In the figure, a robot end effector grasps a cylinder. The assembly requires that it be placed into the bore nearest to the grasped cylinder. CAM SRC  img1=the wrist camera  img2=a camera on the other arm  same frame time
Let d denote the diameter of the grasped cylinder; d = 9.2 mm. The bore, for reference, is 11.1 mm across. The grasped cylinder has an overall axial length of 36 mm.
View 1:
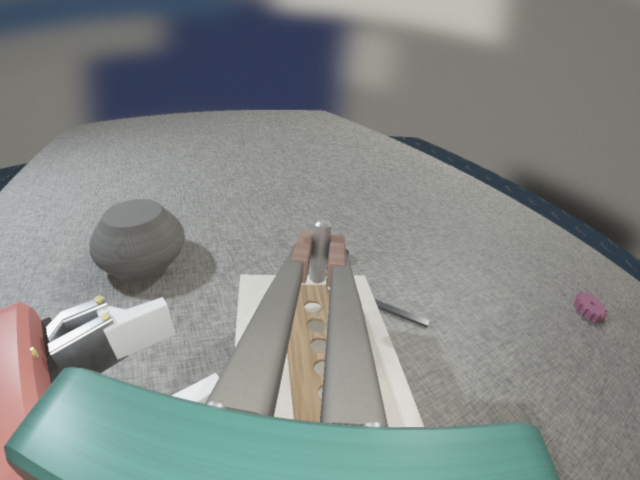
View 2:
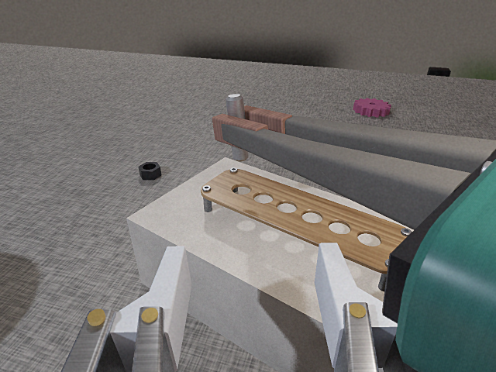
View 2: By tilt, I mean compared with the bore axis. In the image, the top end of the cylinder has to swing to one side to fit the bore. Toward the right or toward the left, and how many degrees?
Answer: Toward the right, 5°

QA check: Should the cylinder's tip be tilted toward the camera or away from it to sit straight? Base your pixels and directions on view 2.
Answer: The tip should be tilted 4° away from the camera.
